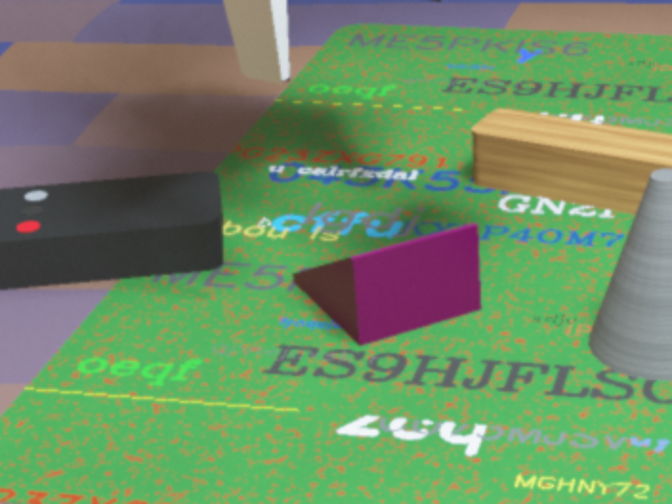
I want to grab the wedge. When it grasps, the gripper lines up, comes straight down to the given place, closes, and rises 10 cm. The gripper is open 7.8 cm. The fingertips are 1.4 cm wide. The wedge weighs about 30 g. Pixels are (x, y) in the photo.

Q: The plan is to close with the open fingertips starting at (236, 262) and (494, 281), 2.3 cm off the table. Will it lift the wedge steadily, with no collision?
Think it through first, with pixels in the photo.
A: Way in: clear.
The fingers overlap it by 0.6 cm from their tips.
They meet a corner or a slope.
That's too steep for friction to hold.
Answer: No.
